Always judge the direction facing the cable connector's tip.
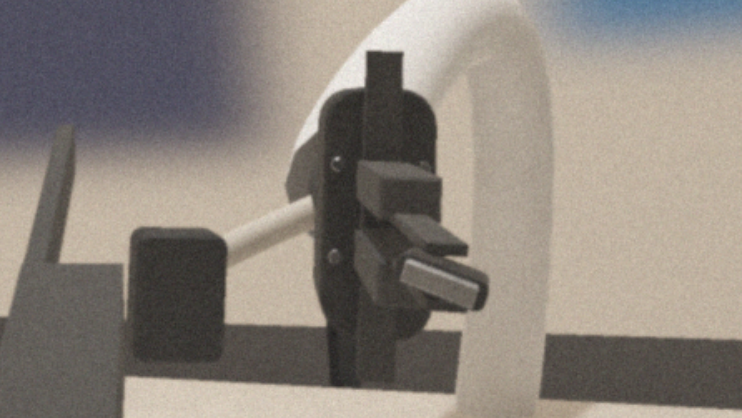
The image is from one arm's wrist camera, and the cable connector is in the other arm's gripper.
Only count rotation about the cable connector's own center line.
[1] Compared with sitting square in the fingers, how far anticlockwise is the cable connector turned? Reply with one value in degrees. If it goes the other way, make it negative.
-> -16
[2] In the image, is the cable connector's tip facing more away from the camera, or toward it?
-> toward
